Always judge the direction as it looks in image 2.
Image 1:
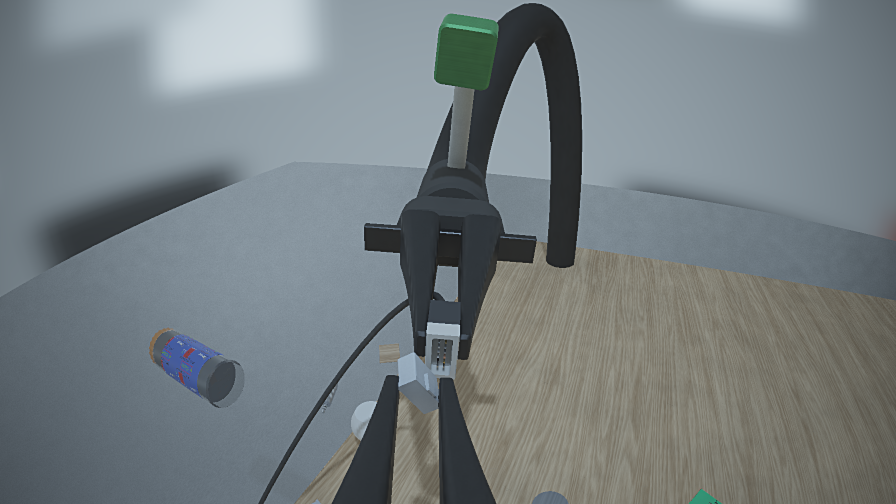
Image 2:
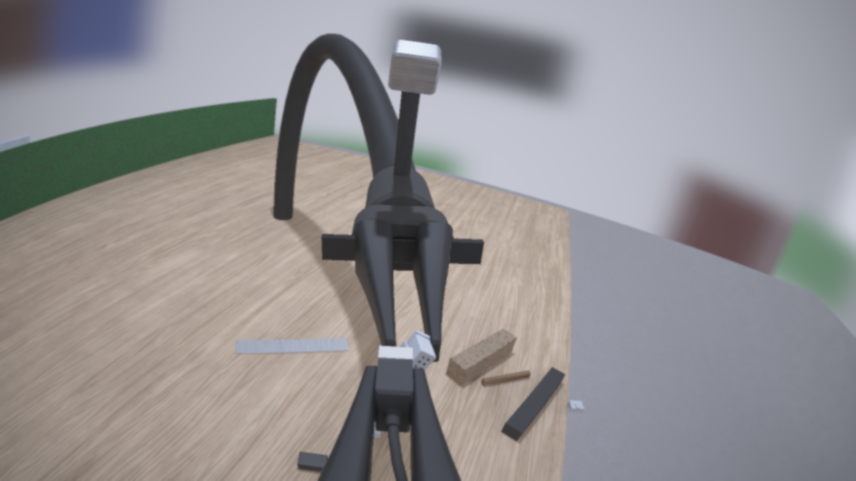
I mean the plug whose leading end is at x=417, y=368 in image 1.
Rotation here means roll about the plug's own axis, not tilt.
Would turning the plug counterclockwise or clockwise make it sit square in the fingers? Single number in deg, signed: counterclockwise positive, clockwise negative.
31.6

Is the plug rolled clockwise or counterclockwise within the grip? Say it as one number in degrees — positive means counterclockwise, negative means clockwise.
-31.6

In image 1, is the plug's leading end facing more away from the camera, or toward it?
away
